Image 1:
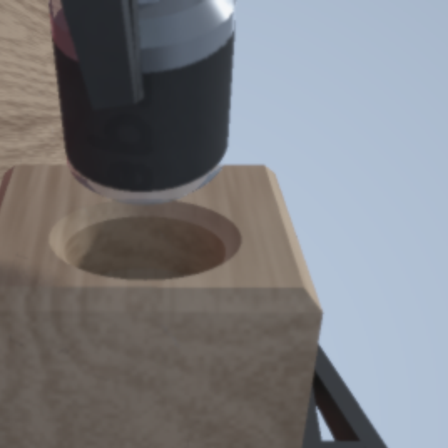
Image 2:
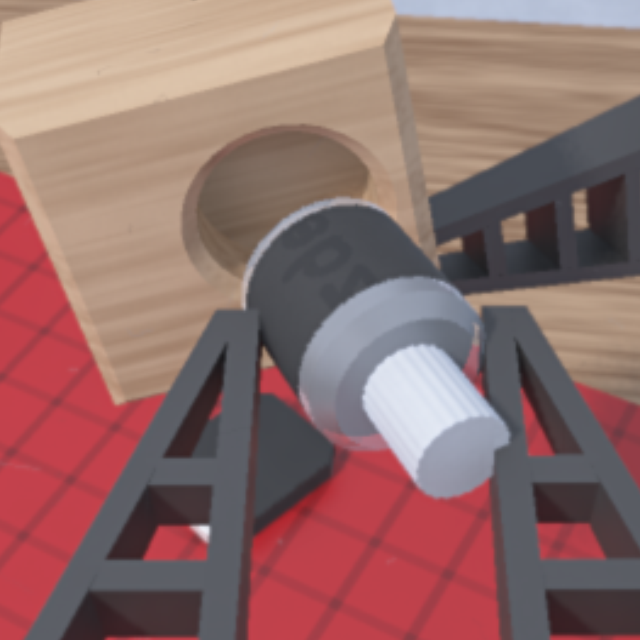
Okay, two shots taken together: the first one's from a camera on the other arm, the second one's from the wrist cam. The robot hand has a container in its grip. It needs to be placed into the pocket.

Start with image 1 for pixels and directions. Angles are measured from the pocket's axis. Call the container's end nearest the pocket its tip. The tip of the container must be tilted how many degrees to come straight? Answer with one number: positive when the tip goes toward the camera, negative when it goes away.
+16°
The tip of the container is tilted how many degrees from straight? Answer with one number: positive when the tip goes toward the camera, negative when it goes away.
-16°
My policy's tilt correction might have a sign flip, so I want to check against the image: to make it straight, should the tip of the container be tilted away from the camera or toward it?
The tip should be tilted toward the camera.
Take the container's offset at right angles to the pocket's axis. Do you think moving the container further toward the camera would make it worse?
Yes
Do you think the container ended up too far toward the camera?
Yes
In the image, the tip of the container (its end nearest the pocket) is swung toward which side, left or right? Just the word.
right
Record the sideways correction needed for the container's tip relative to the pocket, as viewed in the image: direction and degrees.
Left, 2°
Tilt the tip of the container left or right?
Left
